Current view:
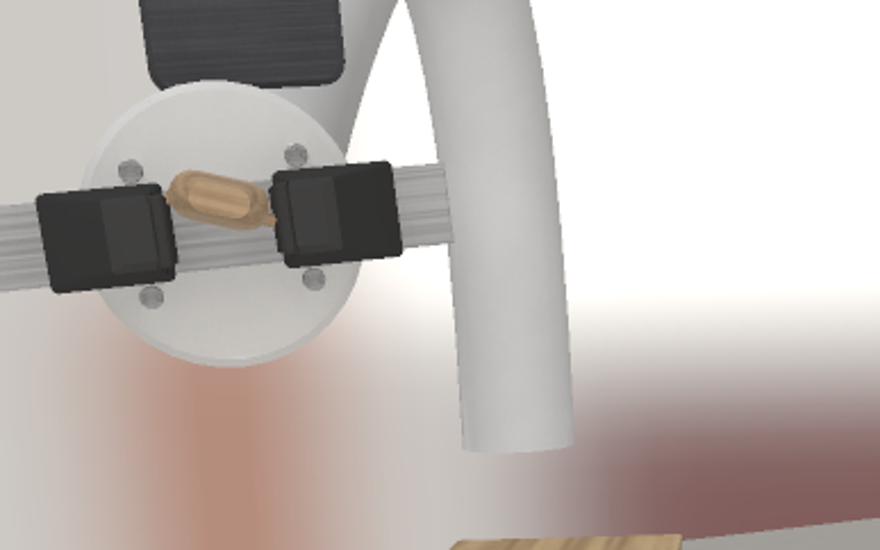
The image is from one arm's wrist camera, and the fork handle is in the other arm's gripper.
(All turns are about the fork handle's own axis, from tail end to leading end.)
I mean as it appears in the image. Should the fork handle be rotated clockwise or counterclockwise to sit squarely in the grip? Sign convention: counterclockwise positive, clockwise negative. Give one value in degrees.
+18
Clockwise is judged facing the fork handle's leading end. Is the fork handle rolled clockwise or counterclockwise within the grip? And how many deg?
Clockwise, 18°
